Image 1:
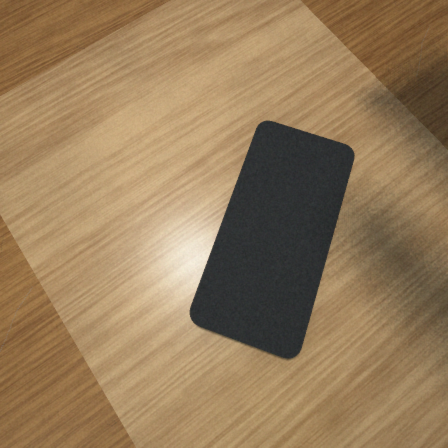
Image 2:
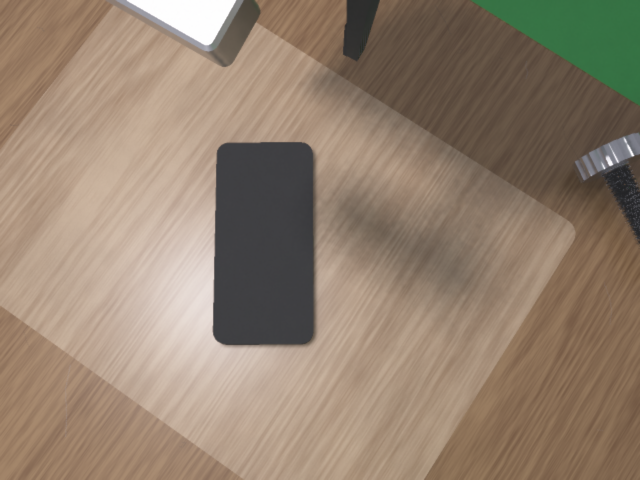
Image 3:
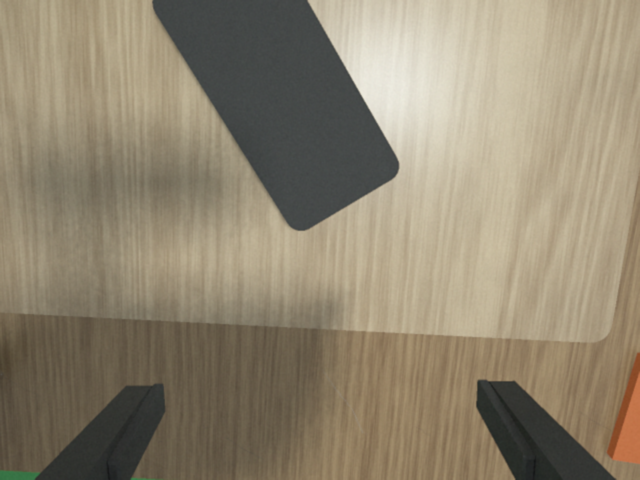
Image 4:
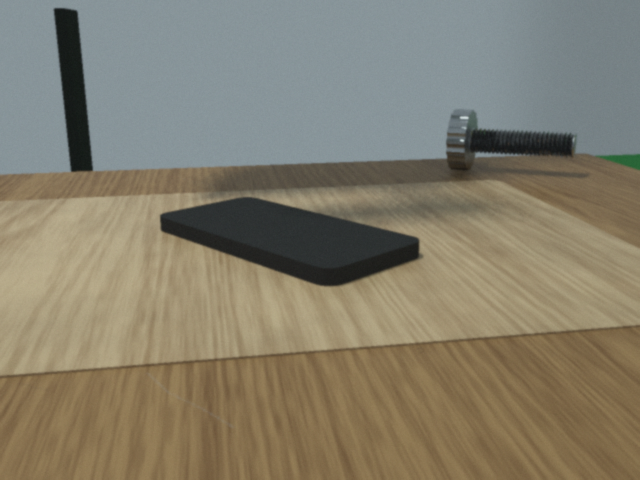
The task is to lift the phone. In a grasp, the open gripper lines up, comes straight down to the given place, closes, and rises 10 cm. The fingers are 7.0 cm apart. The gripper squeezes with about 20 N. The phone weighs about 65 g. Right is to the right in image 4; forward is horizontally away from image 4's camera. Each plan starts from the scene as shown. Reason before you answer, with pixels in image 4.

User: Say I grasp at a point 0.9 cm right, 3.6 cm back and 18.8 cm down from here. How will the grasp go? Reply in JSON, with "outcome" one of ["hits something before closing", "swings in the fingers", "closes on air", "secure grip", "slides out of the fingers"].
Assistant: Open fingertips: (174, 220) and (295, 212)
Their height above the table: 0.6 cm
Way in: a finger hits the phone at (173, 214).
Answer: {"outcome": "hits something before closing"}

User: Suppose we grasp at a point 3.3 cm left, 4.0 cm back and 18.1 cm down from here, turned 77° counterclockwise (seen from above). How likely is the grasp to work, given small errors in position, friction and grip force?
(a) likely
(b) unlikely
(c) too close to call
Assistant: Open fingertips: (173, 195) and (149, 224)
Their height above the table: 1.2 cm
Way in: clear.
Between the pads: nothing. They close 0.3 cm short of it.
Answer: b
